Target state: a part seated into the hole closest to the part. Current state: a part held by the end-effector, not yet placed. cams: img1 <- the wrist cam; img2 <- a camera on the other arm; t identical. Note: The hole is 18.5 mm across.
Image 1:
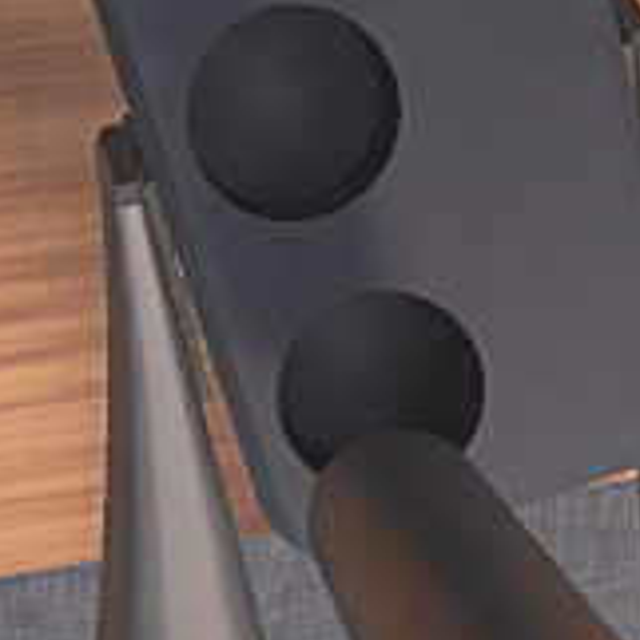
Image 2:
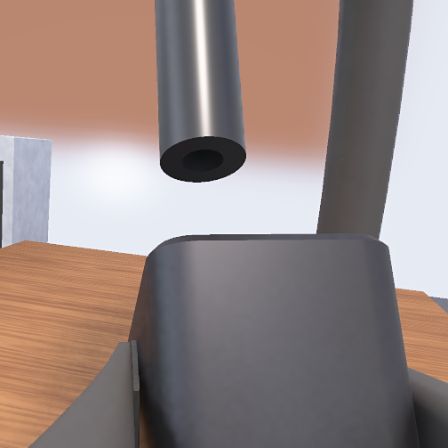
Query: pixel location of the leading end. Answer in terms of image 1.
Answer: (398, 519)
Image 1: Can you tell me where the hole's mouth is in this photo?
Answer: (380, 393)
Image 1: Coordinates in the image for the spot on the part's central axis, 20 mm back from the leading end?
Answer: (430, 572)
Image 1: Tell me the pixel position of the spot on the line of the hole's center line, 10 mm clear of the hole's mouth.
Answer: (393, 413)
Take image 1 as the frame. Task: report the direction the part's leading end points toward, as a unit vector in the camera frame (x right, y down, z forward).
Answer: [0.00, -0.26, 0.96]
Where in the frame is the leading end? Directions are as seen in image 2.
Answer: (202, 161)
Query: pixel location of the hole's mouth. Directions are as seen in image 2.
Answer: (214, 261)
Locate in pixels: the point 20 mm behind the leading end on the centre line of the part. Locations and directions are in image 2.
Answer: (197, 66)
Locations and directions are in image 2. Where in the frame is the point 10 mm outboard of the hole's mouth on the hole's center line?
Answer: (211, 211)
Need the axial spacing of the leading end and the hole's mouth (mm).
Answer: 16
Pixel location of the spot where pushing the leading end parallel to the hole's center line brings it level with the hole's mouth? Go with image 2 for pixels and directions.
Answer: (208, 246)
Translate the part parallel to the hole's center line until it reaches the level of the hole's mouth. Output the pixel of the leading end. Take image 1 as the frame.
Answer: (378, 481)
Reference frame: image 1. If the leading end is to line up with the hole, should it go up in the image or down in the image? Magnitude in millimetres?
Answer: 8 mm up
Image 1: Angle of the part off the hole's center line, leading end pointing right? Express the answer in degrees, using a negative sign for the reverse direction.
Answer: -1
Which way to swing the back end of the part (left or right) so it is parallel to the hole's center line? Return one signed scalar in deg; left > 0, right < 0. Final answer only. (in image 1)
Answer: +1
